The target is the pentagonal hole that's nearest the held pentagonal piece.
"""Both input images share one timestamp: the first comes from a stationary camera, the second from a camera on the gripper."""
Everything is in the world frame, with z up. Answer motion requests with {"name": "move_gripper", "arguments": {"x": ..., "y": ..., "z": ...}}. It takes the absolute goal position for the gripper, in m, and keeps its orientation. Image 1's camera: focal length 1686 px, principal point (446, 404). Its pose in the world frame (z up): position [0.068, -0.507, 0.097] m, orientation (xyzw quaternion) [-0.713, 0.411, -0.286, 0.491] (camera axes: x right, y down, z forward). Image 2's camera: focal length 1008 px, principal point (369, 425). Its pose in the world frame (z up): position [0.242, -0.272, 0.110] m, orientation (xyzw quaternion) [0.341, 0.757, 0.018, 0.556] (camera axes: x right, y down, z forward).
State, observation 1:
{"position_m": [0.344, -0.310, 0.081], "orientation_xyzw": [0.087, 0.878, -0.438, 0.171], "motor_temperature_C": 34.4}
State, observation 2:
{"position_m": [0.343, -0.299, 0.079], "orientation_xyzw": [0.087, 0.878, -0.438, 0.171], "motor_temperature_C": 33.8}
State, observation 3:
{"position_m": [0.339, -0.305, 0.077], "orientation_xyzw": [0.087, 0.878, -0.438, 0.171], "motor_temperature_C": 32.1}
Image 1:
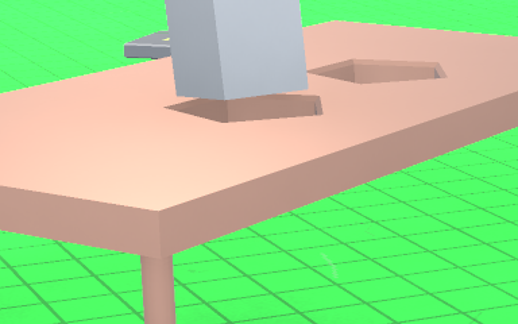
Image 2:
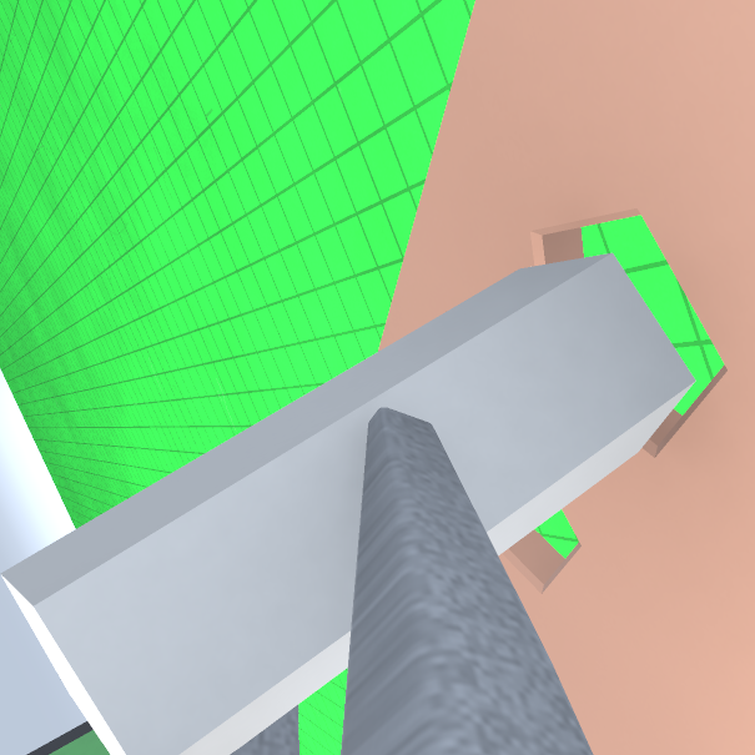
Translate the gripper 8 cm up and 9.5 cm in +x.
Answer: {"name": "move_gripper", "arguments": {"x": 0.434, "y": -0.305, "z": 0.157}}
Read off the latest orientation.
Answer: [0.087, 0.878, -0.438, 0.171]
